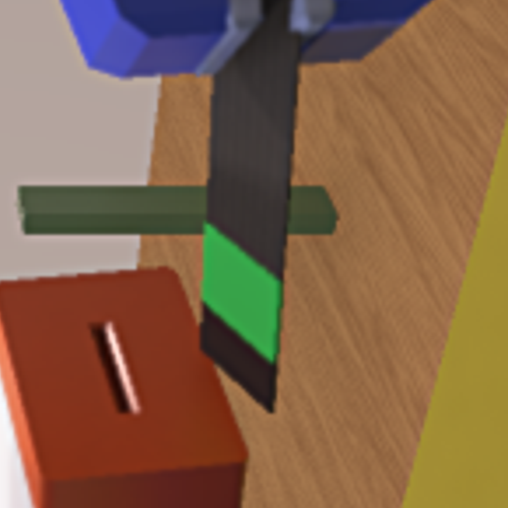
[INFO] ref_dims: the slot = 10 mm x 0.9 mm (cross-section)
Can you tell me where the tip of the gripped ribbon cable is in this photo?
[236, 380]
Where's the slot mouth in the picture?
[113, 365]
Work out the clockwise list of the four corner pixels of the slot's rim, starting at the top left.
[93, 325], [105, 324], [134, 409], [120, 410]
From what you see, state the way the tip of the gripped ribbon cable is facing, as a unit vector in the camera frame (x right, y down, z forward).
[0.04, 0.77, 0.64]
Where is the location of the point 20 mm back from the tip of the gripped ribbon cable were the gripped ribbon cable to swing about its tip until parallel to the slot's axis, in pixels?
[267, 118]
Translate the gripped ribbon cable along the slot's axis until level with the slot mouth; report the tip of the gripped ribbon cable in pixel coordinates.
[235, 386]
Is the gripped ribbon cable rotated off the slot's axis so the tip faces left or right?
right
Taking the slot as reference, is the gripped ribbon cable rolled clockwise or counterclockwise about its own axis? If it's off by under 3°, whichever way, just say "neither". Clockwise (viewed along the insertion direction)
counterclockwise
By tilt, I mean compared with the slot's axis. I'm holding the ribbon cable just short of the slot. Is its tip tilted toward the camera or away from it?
Toward the camera.
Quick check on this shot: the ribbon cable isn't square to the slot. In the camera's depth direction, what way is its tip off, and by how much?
Toward the camera, 5°
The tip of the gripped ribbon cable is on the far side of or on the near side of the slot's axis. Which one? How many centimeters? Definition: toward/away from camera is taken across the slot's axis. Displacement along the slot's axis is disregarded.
near side, 0.14 cm
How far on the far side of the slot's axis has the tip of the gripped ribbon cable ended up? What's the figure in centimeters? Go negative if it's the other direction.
-0.14
